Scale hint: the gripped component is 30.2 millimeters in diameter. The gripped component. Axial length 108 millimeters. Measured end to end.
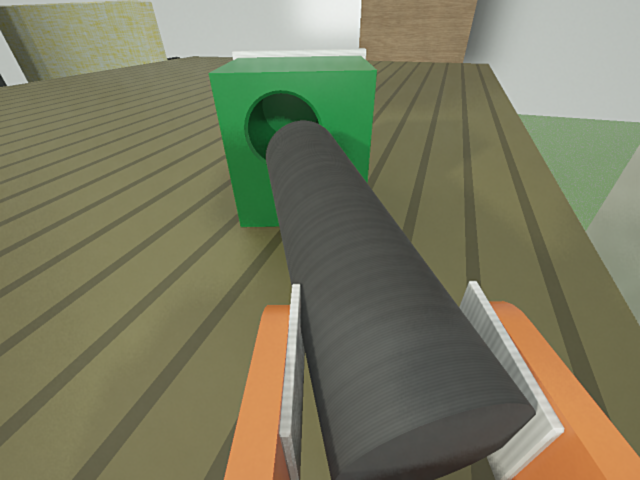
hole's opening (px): [283, 133]
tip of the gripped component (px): [302, 157]
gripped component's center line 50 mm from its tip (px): [332, 225]
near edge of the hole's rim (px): [290, 95]
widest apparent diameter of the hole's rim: 76 px
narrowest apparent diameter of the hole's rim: 70 px
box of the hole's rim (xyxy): [247, 94, 319, 167]
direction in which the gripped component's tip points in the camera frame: [-0.22, -0.60, 0.77]
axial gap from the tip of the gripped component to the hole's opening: 14 mm
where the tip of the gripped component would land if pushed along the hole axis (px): [303, 146]
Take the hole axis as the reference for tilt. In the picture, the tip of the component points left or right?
left
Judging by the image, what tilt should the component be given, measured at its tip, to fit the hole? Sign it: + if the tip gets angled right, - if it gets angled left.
12°
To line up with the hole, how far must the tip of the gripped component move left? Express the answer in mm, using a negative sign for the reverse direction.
10
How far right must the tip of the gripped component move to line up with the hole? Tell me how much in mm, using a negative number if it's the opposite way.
-10
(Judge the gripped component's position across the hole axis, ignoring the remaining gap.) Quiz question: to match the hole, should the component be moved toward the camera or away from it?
Toward it
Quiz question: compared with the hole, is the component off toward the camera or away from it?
Away from it
